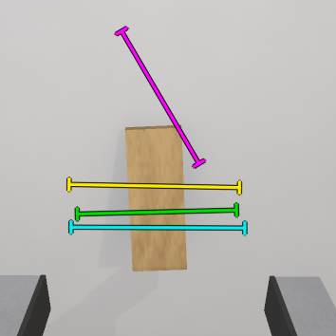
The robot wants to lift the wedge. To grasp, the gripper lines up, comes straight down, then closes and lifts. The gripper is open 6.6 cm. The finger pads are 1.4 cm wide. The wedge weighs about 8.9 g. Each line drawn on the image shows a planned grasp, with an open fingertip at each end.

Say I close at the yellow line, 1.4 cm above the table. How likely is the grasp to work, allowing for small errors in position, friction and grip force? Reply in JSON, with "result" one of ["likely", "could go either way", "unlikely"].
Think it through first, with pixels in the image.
Open fingertips: (69, 184) and (239, 187)
Way in: clear.
Between the pads: nothing. They close 0.2 cm short of it.
Answer: {"result": "unlikely"}
